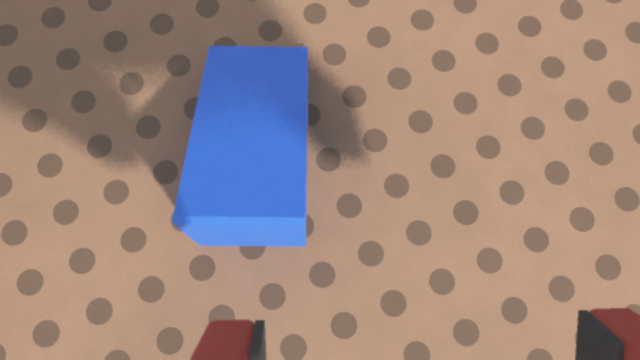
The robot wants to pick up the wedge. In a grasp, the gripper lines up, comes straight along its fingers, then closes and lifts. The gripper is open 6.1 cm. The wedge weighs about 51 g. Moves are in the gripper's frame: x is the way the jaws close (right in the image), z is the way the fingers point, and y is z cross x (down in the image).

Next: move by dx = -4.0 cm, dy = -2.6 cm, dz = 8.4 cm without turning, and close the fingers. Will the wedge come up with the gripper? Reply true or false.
true
